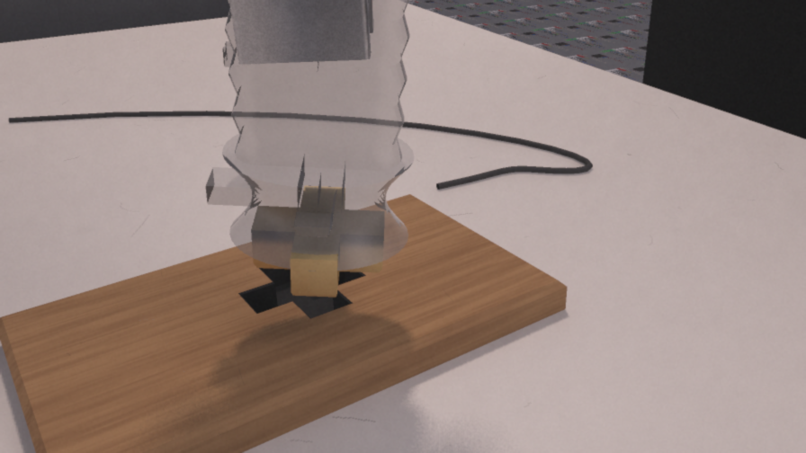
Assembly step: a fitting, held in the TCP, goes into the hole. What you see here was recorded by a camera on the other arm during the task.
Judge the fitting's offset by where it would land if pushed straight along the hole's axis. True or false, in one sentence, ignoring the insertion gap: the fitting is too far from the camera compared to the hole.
False, it is not too far from the camera.
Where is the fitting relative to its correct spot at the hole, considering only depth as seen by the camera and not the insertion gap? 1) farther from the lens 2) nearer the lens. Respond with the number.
2
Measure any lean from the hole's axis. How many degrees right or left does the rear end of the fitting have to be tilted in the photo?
4° left.
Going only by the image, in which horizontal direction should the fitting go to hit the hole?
Leftward
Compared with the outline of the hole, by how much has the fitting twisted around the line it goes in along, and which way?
Clockwise, 33°.
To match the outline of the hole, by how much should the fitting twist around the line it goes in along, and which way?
Anticlockwise, 33°.
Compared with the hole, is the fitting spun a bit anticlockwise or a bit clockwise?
clockwise
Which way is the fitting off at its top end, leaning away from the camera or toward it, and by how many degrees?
Toward the camera, 9°
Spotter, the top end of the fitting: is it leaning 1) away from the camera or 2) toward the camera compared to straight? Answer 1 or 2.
2
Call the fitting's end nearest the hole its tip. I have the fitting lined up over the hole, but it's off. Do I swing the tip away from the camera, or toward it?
Toward the camera.
